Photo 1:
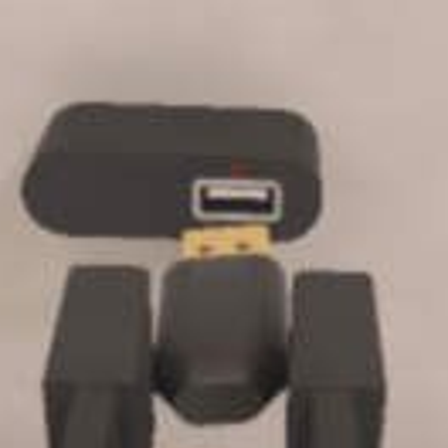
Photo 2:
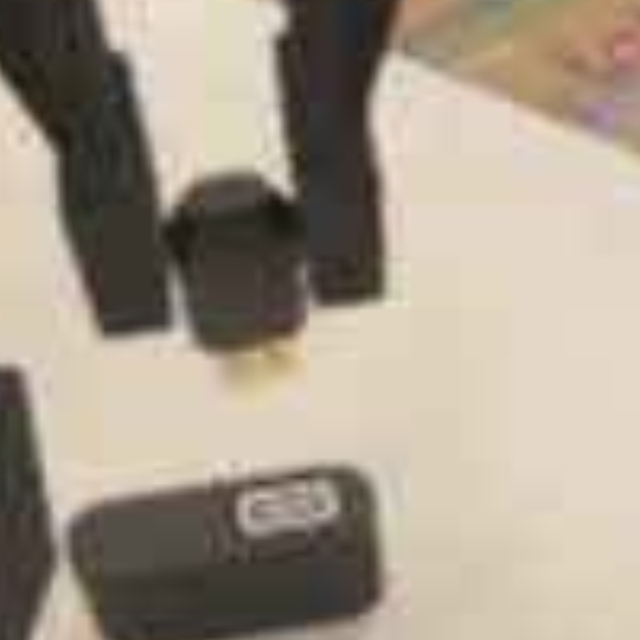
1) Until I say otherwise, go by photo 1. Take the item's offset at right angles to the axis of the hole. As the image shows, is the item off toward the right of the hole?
No
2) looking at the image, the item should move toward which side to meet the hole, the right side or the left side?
the right side
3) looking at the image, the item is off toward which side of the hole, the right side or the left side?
the left side
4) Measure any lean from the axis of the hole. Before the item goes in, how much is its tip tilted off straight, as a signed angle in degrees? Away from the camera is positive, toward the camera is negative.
-6°
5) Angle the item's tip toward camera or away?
away
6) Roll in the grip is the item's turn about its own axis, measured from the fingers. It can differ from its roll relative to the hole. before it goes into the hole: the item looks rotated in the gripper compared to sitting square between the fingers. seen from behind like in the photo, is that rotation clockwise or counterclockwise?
counterclockwise
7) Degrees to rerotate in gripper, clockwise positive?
+7°
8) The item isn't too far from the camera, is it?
No, it isn't.
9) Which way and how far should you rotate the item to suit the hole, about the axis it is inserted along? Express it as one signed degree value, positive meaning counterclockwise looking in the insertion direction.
-7°
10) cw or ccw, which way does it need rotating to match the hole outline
cw
